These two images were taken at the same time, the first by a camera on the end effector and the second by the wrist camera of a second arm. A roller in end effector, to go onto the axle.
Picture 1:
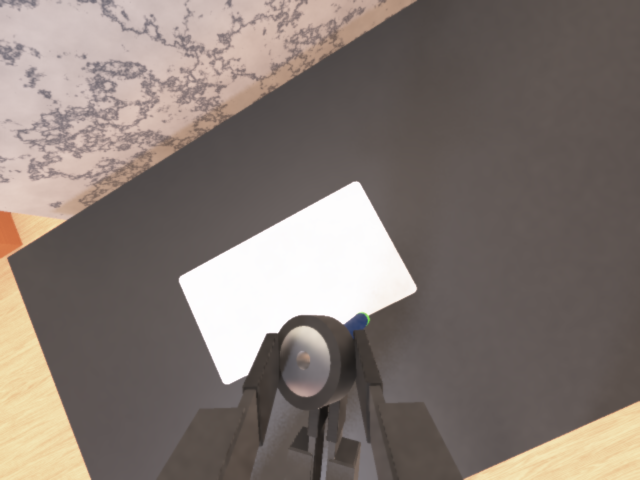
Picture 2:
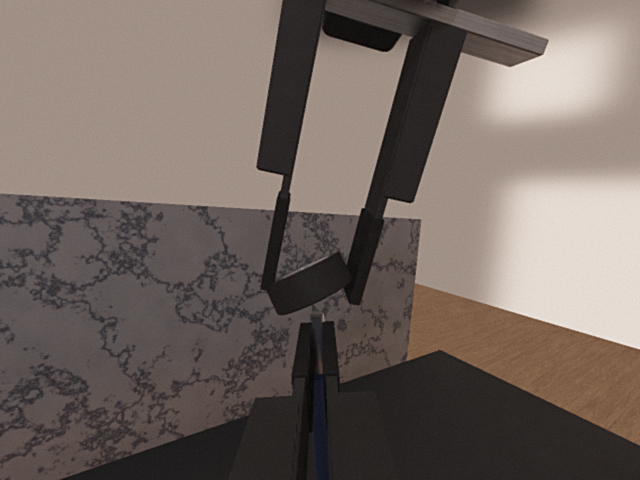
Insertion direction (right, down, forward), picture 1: [0.28, 0.11, 0.96]

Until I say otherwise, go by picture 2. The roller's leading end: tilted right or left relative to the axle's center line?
Right

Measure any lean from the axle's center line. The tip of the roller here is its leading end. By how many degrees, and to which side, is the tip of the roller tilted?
21.2° to the right
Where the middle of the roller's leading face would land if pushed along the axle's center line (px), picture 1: [327, 353]

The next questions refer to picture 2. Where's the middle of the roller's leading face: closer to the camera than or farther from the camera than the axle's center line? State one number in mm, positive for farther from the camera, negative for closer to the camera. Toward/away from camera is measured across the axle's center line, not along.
-0.1
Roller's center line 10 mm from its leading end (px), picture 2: [306, 277]
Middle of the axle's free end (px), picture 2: [316, 312]
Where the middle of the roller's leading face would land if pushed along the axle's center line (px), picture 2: [316, 313]
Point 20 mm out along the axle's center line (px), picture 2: [314, 272]

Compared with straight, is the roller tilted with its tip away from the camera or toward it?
It's tilted with its tip toward the camera.

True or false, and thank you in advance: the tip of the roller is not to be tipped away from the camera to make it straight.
False

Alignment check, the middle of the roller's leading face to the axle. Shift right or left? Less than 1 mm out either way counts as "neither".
neither
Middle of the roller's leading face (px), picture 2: [315, 296]
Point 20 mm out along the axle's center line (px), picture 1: [316, 364]
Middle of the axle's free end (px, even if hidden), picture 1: [327, 352]
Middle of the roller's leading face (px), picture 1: [322, 357]
